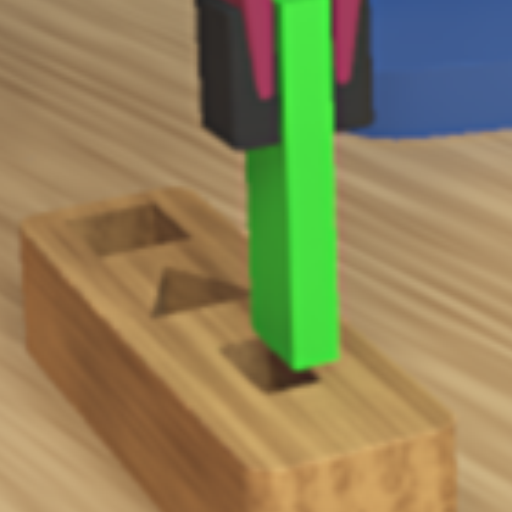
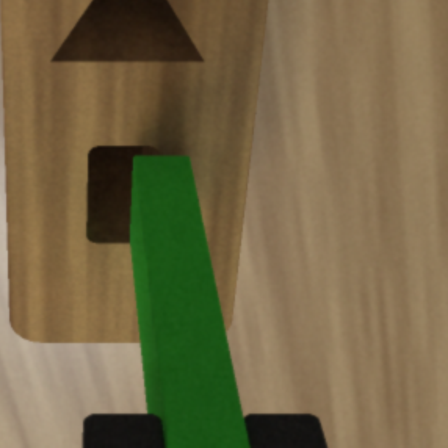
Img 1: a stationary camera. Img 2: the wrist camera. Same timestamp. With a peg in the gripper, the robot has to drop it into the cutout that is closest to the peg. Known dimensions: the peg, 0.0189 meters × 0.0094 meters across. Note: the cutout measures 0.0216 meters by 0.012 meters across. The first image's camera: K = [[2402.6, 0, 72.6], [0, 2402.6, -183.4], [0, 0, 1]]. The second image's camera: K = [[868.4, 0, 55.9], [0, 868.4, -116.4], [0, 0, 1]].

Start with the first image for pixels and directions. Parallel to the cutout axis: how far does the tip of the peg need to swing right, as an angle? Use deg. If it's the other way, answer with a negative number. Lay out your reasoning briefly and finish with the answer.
Tip at (294, 343)
50 mm back along its center line: (286, 93)
If it were straight, that would be at (286, 93)
The difference has a component of 0.0 px left
At about 5.49 px/mm, that's 0.0 / 5.49 = 0.0 mm
Its rear end leans asin(0.0 / 50) = 0° that way
Final answer: 0
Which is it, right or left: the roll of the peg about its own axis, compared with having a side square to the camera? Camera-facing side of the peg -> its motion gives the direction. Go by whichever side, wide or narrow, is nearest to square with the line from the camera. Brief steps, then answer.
Across its tip, its midline runs from (272, 349) to (317, 338)
Square to the camera, that would run from (269, 344) to (319, 343)
So it's rolled about 25° right
Final answer: right
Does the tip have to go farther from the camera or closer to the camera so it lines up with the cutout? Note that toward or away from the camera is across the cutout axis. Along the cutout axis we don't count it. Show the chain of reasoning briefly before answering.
The first image: tip at (294, 343), cutout at (268, 364)
The second image: tip at (159, 200), cutout at (121, 196)
Let g be the gap along the axis, d the offset away from the first image's camera, and s the offset to the right in the first image
s ≈ 5.0 mm
In the first image it looks 3.6 mm out along the axis: 0.89 g + 0.45 d = 3.6
In the second image it looks 1.1 mm out along the axis: 0.68 g - 0.63 d + 0.38 s = 1.1
Solving: g = 2.2 mm, d = 3.6 mm
Final answer: closer
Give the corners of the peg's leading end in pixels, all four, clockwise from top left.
(250, 328), (294, 318), (340, 359), (294, 370)
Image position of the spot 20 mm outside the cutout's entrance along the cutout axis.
(264, 265)
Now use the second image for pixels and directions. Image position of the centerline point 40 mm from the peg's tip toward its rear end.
(193, 429)
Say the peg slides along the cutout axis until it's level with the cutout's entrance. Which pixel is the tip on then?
(157, 190)
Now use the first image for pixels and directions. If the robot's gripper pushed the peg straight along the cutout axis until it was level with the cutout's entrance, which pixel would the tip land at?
(295, 354)
